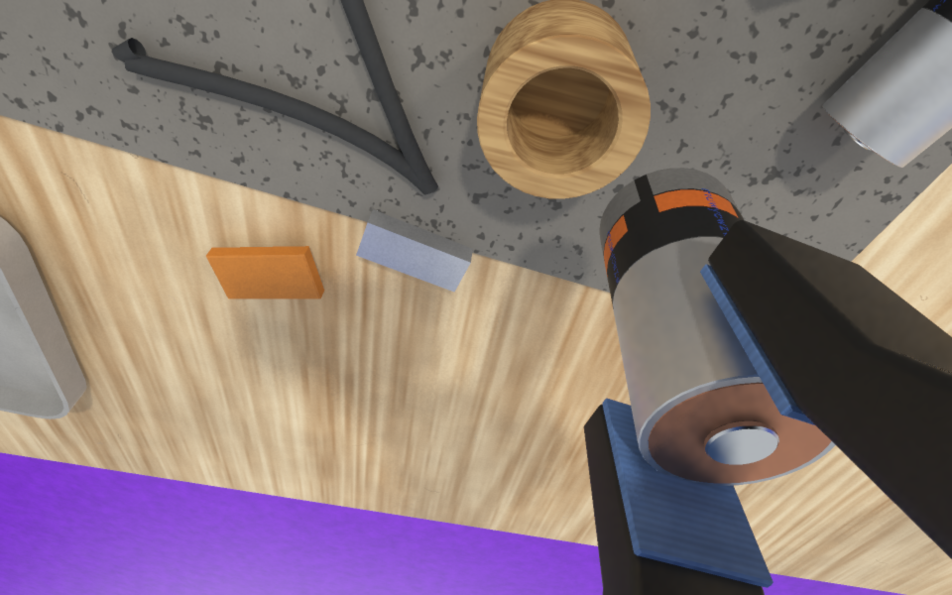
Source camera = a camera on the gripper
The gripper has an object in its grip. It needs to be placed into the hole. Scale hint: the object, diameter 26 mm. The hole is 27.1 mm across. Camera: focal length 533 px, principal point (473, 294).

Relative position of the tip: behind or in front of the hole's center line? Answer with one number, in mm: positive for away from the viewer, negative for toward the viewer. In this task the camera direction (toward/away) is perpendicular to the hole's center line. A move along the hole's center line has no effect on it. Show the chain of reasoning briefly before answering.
Tip at (664, 224), hole at (561, 126)
Gap along the axis ≈ 32.8 mm
Pushed straight in, it lands at (640, 149)
Its miss has a component of 43.0 px away from the viewer
Scale that way ≈ 3.73 px/mm
Offset = 43.0 / 3.73 = 11.5 mm
Final answer: 11.5
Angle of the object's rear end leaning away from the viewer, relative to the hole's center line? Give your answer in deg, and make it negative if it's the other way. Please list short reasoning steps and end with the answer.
If it were straight, the object would be seen about 37° from end-on
It's seen about 37° from end-on
Its rear end leans 37 - 37 = 0°
Final answer: 0
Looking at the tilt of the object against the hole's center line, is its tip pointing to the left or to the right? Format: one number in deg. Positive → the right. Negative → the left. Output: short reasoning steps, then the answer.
Tip at (664, 224)
50 mm back along its center line: (739, 439)
If it were straight, that would be at (731, 438)
The difference has a component of 7.7 px to the right
At about 8.13 px/mm, that's 7.7 / 8.13 = 0.9 mm
Its rear end leans asin(0.9 / 50) = 1° that way, so its tip points to the left
Final answer: -1
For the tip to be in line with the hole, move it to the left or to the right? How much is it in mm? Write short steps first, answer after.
Tip at (664, 224), hole at (561, 126)
Gap along the axis ≈ 32.8 mm
Pushed straight in, it lands at (640, 149)
Its miss has a component of 73.0 px to the right
Scale that way ≈ 4.24 px/mm
Offset = 73.0 / 4.24 = 17.2 mm
Final answer: 17.2 mm left
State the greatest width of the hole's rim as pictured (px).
114
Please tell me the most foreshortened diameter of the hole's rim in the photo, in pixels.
104
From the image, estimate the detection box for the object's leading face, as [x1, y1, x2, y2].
[599, 167, 732, 273]
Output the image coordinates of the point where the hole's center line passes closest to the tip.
(567, 197)
